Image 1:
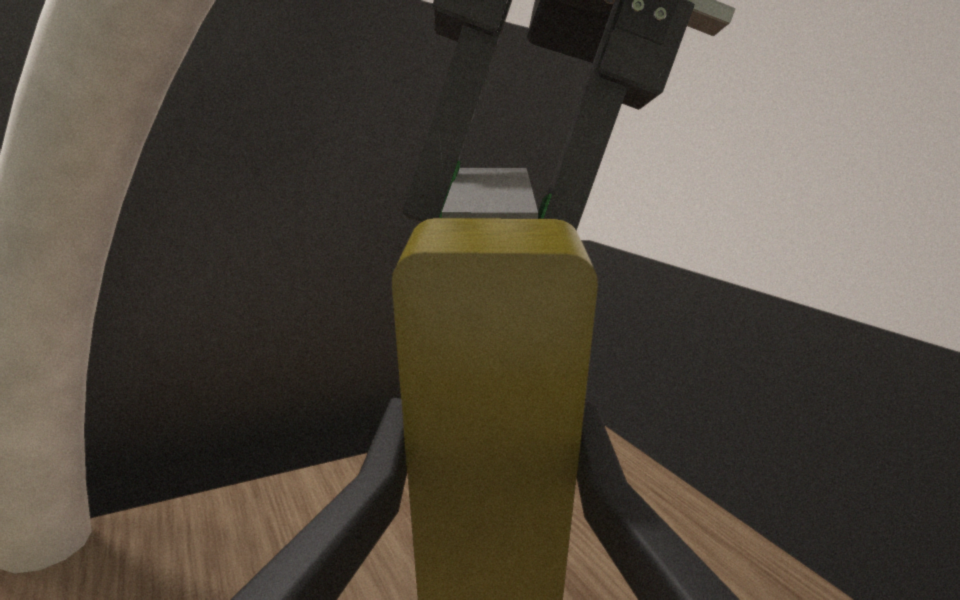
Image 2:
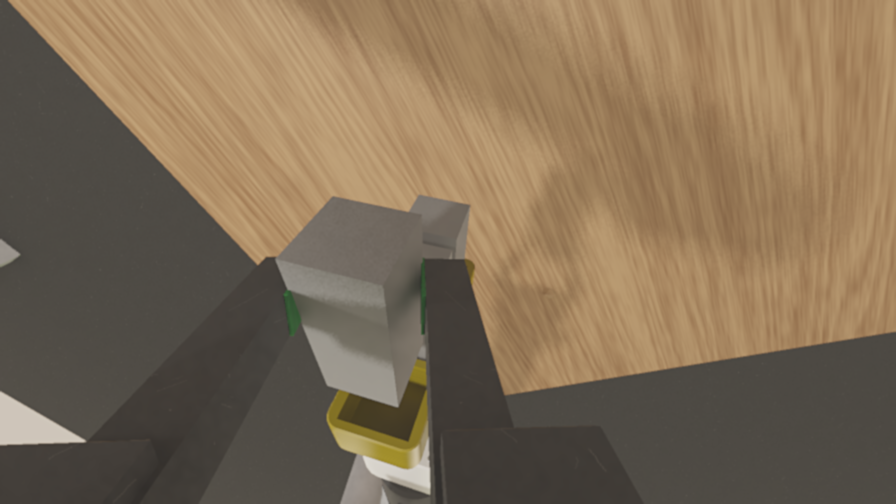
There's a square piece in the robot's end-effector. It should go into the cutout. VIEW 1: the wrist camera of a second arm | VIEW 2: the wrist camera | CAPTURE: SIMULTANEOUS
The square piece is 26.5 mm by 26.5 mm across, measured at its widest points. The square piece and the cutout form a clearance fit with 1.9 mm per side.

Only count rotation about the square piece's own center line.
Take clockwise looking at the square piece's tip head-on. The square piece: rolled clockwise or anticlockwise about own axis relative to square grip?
anticlockwise
